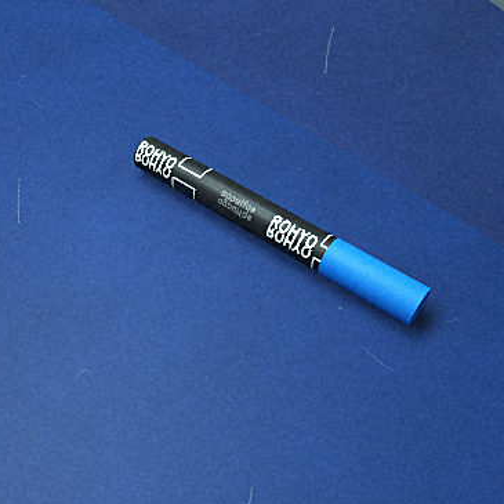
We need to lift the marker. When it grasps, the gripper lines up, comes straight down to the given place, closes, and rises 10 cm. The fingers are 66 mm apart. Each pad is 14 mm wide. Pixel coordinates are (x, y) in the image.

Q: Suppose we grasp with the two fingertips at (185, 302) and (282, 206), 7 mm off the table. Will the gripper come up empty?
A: No.
